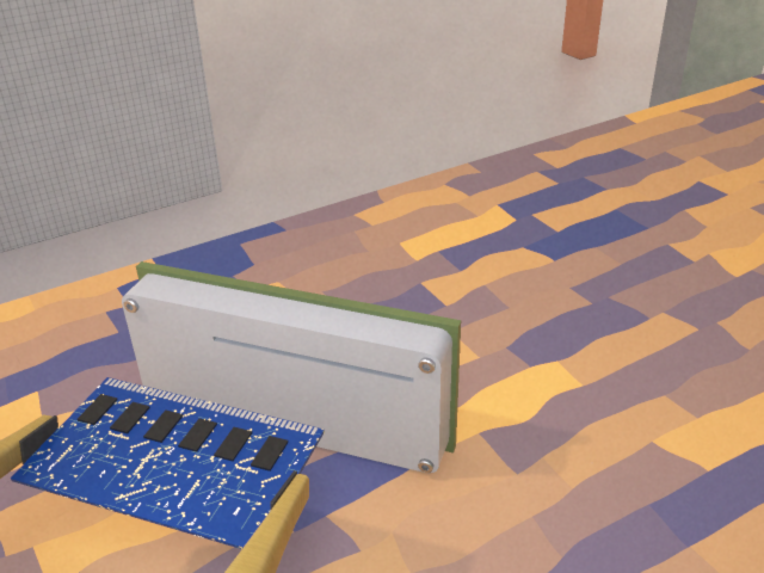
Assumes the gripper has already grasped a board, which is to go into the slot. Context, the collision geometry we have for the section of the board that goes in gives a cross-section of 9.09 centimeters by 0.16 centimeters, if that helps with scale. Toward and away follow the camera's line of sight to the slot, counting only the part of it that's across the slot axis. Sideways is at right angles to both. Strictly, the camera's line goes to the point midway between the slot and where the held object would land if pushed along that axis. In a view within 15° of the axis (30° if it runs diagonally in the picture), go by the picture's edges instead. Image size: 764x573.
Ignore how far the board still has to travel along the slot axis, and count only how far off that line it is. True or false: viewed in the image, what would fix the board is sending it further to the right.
True

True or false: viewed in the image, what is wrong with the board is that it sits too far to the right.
False

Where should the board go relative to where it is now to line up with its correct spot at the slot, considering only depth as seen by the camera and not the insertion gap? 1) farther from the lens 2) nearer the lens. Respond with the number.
1

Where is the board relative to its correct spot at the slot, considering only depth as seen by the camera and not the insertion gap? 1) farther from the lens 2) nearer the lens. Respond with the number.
2

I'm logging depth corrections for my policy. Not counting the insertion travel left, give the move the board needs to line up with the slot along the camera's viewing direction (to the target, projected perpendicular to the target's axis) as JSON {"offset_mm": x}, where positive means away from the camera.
{"offset_mm": 4.2}
